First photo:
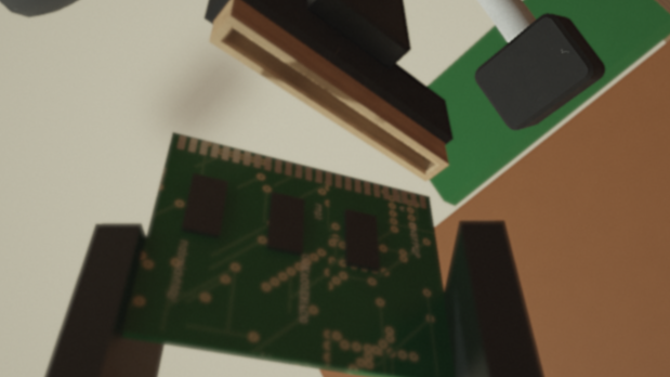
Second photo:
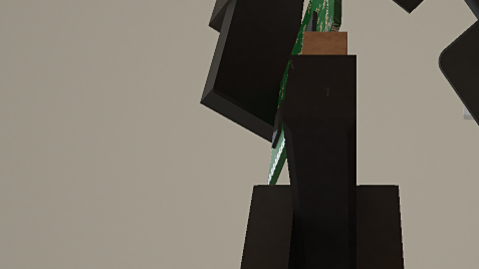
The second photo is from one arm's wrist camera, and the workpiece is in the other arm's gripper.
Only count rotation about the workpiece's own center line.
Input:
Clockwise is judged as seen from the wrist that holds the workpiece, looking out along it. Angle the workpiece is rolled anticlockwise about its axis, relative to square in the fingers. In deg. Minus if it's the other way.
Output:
-20
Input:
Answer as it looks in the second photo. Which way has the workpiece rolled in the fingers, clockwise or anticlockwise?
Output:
Anticlockwise
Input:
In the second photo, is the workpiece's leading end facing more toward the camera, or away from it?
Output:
Toward
